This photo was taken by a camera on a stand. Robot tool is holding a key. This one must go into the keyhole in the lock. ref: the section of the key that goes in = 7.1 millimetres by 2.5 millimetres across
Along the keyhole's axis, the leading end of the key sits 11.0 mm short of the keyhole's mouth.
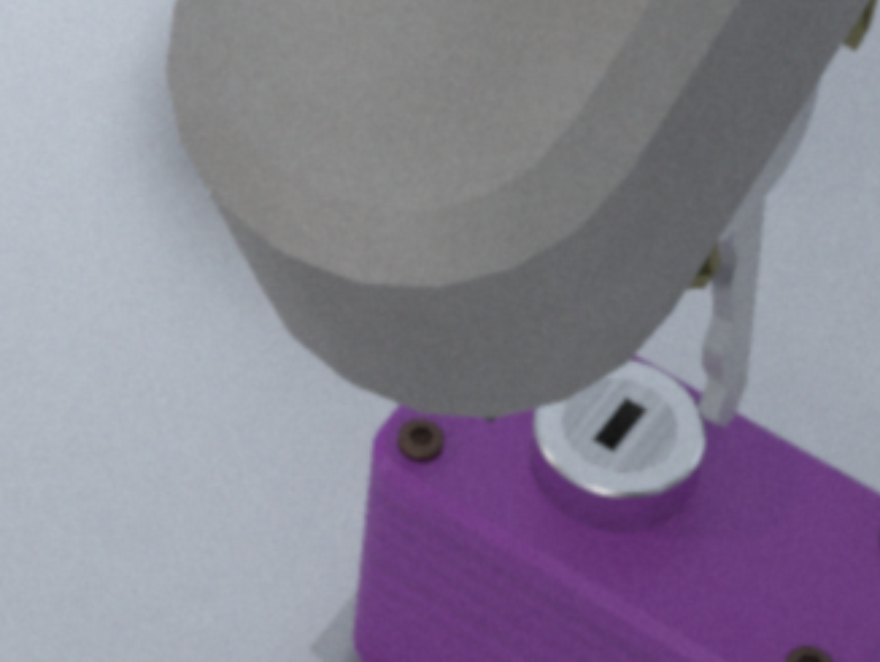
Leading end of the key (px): (719, 417)
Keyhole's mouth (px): (619, 424)
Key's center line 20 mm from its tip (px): (731, 286)
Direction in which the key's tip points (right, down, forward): [0.07, 0.80, 0.60]
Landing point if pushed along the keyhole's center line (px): (708, 474)
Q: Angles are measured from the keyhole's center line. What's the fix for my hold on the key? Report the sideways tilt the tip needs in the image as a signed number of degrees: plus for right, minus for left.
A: -4°
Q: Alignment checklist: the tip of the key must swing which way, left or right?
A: left
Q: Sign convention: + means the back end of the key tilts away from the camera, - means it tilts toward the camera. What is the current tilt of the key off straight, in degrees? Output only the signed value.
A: +9
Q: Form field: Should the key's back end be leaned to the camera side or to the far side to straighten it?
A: The back end should be leaned 9° to the camera side.
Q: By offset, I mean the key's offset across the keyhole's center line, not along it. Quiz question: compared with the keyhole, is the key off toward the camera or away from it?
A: Toward it
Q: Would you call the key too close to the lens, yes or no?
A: Yes
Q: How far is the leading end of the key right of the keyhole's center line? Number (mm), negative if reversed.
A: +10.6
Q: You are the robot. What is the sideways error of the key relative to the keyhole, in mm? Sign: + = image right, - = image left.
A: +10.6 mm
